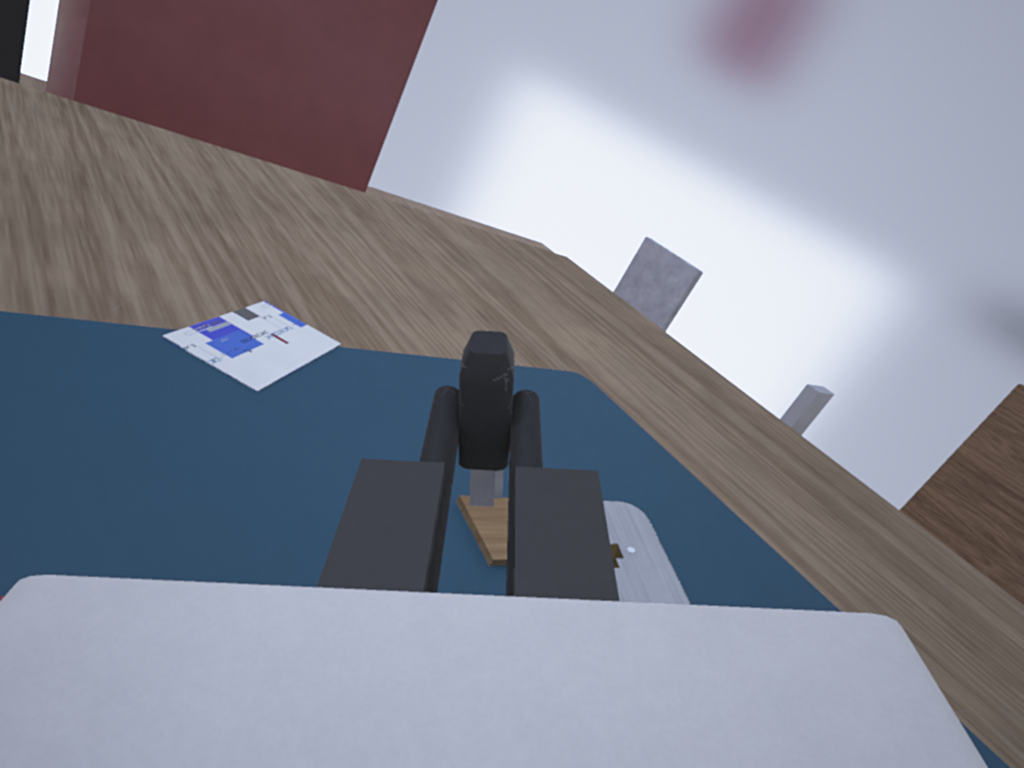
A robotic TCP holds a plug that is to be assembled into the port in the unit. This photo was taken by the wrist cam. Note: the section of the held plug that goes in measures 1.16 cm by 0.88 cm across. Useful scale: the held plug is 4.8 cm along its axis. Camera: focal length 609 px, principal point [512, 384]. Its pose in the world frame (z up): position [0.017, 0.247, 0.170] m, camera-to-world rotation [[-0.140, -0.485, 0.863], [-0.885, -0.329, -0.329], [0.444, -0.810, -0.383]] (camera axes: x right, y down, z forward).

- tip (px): [482, 492]
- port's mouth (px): [600, 551]
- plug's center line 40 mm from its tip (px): [487, 370]
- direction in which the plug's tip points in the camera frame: [-0.06, 0.85, 0.53]
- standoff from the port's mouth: 4.2 mm
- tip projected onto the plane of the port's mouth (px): [481, 503]
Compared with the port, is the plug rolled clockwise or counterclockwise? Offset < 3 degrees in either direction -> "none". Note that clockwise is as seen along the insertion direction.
clockwise
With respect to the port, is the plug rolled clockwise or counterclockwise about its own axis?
clockwise
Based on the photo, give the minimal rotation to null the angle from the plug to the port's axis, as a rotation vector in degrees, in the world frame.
[4, 3, -1]
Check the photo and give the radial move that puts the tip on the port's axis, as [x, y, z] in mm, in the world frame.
[-19.3, -28.4, 10.2]
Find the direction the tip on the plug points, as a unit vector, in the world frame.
[0.05, -0.40, -0.91]
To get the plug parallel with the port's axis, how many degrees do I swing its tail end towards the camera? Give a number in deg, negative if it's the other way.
-4
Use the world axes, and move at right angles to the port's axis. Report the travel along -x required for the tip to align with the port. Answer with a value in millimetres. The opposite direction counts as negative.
19.3
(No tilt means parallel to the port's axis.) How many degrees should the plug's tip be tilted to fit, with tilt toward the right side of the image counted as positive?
-3°
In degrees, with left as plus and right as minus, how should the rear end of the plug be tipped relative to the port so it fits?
-3°
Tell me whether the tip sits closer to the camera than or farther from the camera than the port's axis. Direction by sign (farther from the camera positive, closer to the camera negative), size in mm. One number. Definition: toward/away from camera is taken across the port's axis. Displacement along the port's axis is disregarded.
9.4
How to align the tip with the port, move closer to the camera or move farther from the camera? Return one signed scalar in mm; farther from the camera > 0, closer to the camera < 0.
-9.4
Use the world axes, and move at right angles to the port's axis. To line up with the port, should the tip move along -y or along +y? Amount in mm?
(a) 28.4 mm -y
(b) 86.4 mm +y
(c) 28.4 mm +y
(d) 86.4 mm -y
a
